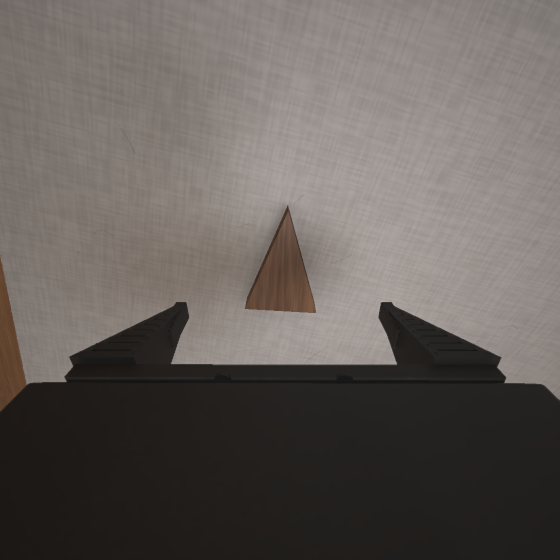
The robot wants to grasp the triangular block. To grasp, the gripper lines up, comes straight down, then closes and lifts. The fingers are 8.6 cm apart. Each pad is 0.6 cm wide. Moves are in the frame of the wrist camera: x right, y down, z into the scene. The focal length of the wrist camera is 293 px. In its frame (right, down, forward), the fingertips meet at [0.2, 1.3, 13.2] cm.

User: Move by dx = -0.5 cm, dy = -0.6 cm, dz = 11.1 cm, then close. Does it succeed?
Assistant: Yes
